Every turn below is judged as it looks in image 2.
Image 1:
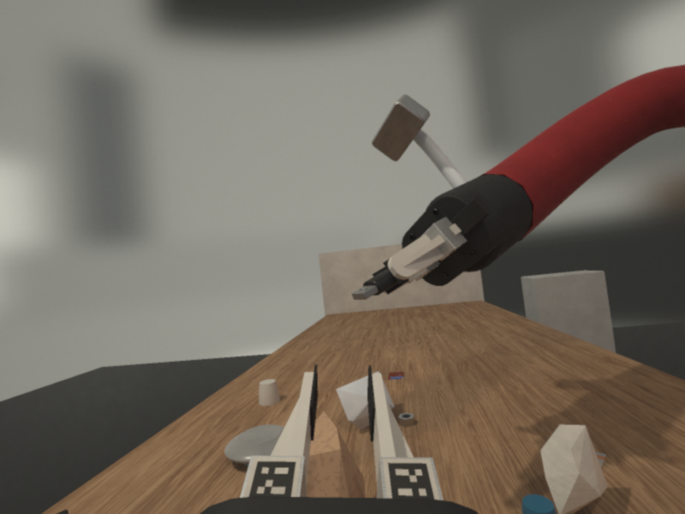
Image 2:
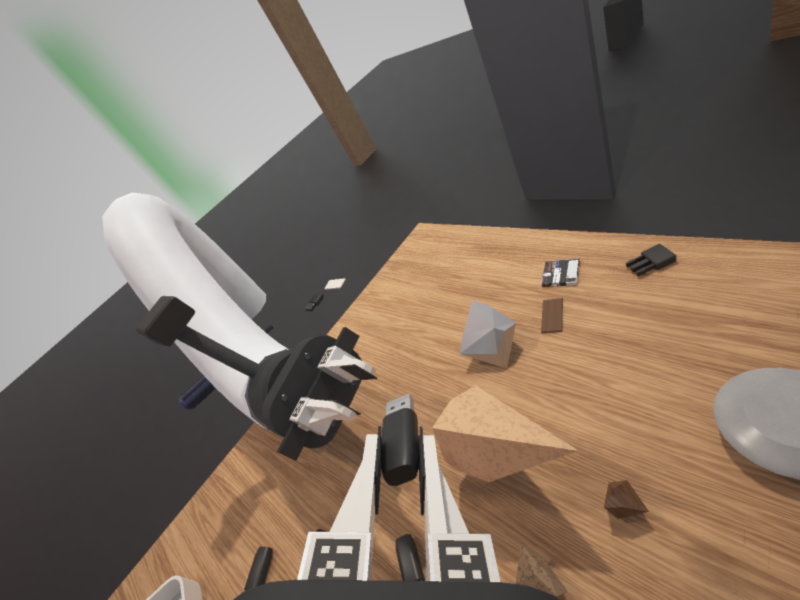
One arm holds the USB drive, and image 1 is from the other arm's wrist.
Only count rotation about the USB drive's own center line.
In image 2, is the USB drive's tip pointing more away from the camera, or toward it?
Away
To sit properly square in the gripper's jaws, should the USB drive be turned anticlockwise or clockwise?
Clockwise
